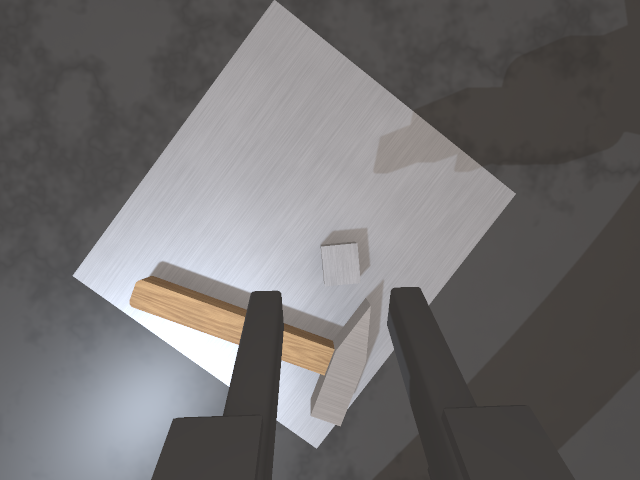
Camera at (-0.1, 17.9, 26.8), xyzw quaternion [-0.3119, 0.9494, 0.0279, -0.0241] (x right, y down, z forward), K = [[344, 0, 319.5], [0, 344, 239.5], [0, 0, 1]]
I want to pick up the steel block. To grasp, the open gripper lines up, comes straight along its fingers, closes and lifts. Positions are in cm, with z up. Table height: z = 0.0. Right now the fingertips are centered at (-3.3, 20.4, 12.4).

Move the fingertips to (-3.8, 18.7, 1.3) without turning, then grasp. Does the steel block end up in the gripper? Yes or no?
Yes

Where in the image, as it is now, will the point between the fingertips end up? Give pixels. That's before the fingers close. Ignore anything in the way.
(343, 254)

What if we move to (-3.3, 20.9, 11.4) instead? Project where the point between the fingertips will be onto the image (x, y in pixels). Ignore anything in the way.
(327, 311)

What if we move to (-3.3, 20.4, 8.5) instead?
(330, 289)

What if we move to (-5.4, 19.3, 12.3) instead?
(390, 316)

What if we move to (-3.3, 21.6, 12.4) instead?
(319, 330)
